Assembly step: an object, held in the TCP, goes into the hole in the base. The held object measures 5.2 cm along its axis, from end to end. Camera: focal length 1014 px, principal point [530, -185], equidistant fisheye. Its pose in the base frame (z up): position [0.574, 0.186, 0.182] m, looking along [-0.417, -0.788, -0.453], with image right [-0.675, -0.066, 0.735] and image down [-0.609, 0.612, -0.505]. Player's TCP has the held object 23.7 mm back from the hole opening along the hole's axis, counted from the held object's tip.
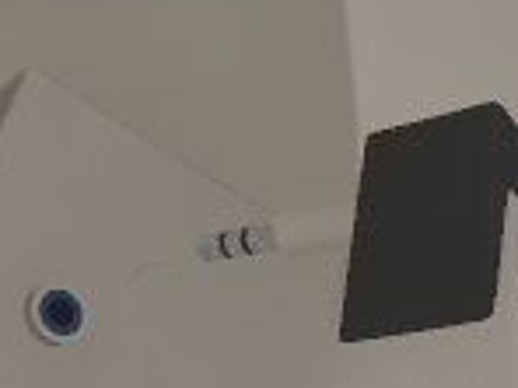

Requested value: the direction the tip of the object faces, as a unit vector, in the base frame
[0.32, 0.09, -0.94]
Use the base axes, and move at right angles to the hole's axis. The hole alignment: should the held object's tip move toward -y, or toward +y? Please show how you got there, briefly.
Move toward the bottom of the picture ≈ 1.2 mm, along [-0.71, 0.70, 0.00]
Move further from the camera ≈ -11.6 mm, along [-0.70, -0.71, 0.00]
y: 1.2 × 0.7 + -11.6 × -0.71 = 9.1 mm
=> +y
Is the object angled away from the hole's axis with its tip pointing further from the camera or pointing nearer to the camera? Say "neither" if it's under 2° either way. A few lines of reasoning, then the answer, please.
Tip at [201, 249]
20 mm back along its center line: [328, 225]
If it were straight, that would be at [289, 212]
The difference has a component of 36.4 px further from the camera
At about 6.19 px/mm, that's 36.4 / 6.19 = 5.9 mm
Its tail end leans asin(5.9 / 20) = 17° that way, so its tip points nearer to the camera
=> nearer
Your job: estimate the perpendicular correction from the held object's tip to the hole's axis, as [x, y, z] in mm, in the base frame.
[7.3, 9.1, 0.0]
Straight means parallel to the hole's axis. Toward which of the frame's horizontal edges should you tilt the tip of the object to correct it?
Toward the bottom edge
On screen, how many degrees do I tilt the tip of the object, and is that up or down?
10°, down
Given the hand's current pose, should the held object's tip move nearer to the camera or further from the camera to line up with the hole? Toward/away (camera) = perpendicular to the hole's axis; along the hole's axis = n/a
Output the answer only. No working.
nearer
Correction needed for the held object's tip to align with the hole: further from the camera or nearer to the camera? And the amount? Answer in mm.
nearer, 11.6 mm
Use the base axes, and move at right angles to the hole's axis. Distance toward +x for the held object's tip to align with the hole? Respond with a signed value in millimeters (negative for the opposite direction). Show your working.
Move toward the bottom of the picture ≈ 1.2 mm, along [-0.71, 0.70, 0.00]
Move further from the camera ≈ -11.6 mm, along [-0.70, -0.71, 0.00]
x: 1.2 × -0.71 + -11.6 × -0.7 = 7.3 mm
=> 7.3
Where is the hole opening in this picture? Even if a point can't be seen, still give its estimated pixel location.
[60, 312]
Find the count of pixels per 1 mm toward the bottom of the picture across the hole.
7.0
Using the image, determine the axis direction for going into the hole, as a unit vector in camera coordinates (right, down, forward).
[-0.73, 0.50, 0.45]
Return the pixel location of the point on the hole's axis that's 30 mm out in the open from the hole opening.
[161, 275]
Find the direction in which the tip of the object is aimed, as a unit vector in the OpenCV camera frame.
[-0.92, 0.33, 0.22]
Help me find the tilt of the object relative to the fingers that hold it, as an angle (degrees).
90°
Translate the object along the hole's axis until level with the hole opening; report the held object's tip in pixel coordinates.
[120, 281]
